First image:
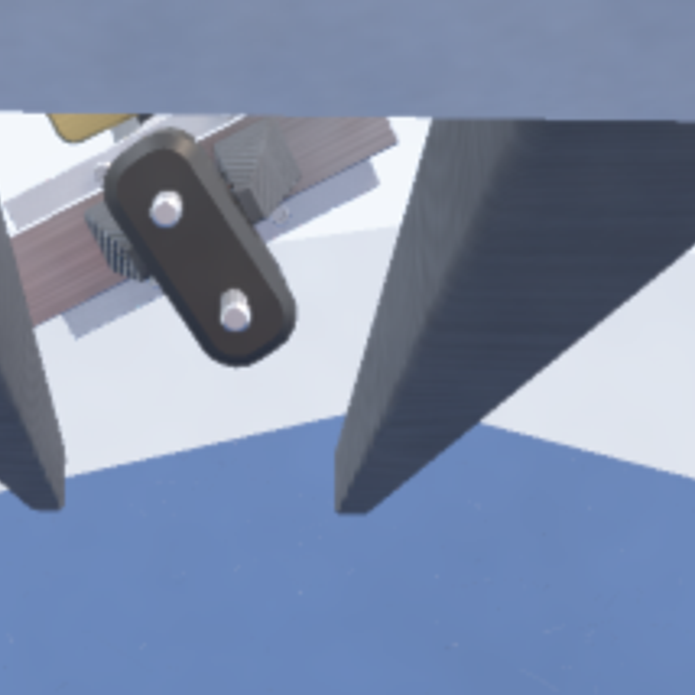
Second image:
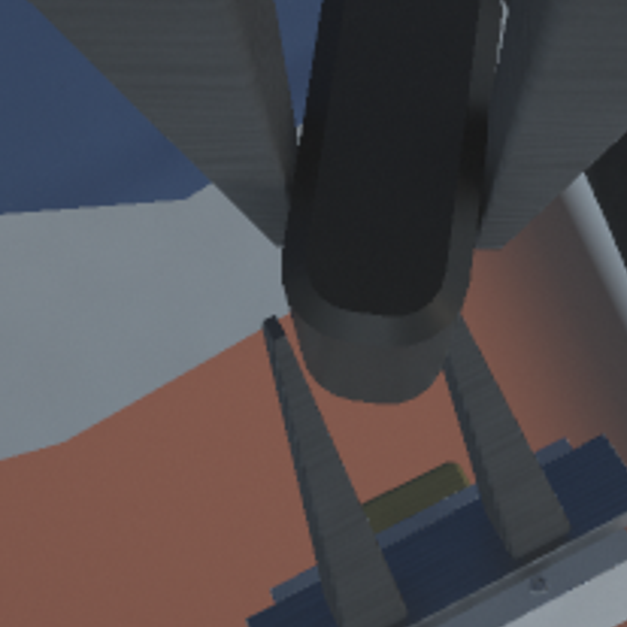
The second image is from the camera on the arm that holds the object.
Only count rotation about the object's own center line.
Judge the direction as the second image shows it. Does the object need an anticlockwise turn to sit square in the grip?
yes

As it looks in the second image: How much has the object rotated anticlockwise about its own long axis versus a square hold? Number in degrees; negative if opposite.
-7

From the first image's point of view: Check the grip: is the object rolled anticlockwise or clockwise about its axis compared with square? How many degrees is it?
7 deg anticlockwise

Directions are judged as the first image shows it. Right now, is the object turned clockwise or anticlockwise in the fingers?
anticlockwise
